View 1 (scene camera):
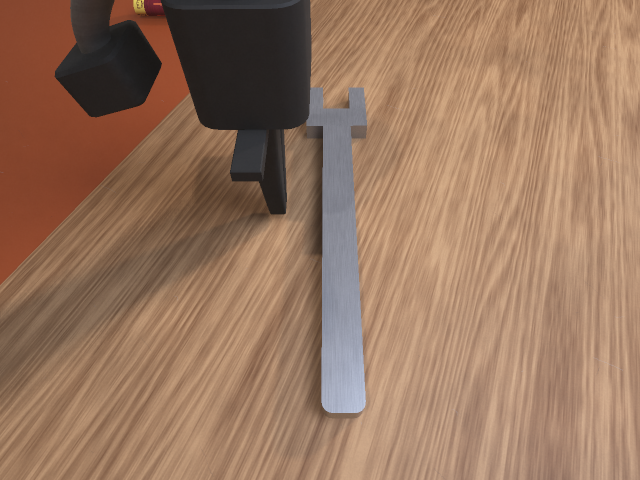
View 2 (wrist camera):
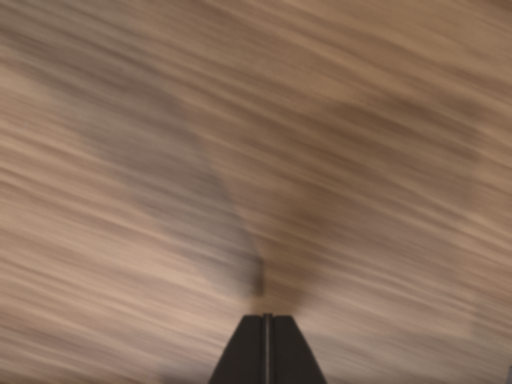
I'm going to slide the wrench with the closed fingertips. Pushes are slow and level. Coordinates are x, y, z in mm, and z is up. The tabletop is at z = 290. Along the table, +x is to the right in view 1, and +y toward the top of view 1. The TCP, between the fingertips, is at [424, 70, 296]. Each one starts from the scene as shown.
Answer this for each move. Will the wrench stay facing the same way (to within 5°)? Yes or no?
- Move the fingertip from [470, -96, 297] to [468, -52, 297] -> Yes
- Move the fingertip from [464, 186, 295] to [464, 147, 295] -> Yes
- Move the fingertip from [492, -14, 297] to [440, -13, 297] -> No
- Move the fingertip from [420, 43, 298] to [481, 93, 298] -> Yes
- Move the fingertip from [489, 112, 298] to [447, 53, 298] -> Yes
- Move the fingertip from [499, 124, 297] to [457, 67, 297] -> Yes
